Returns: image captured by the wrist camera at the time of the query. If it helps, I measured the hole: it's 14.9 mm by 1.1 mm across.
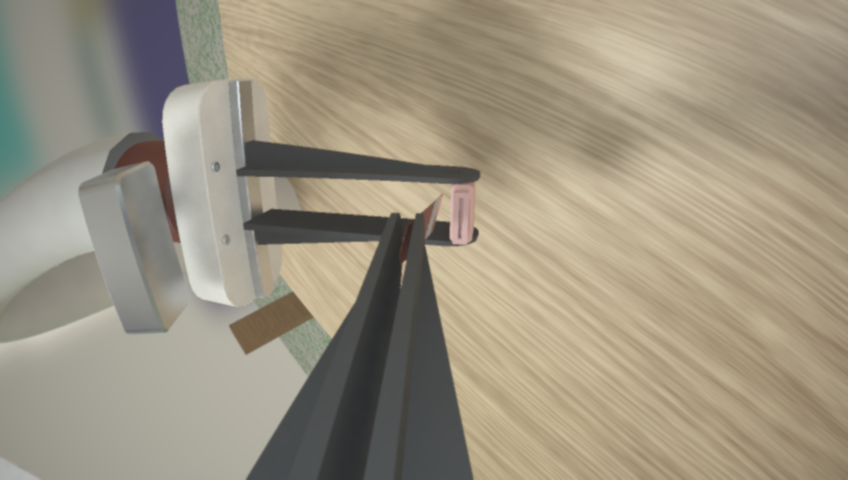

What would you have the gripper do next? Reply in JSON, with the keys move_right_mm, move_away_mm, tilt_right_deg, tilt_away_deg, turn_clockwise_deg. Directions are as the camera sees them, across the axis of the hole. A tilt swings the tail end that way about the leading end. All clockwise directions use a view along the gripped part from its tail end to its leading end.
{"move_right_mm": 8.5, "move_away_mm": -0.3, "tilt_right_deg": 8, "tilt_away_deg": -2, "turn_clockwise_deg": -15}
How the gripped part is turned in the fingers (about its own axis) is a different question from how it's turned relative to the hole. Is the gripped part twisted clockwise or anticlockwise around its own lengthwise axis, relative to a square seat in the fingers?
clockwise
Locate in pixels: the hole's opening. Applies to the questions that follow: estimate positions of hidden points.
[460, 219]
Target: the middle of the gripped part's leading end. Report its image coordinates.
[437, 212]
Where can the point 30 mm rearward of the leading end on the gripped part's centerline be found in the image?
[409, 240]
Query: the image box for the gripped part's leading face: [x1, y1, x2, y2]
[431, 194, 443, 230]
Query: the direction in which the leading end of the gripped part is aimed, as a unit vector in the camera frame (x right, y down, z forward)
[0.30, -0.33, 0.90]
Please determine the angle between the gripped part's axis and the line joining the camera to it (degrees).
22°
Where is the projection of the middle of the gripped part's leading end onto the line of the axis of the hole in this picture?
[460, 219]
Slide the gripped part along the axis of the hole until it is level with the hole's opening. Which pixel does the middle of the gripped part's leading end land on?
[437, 212]
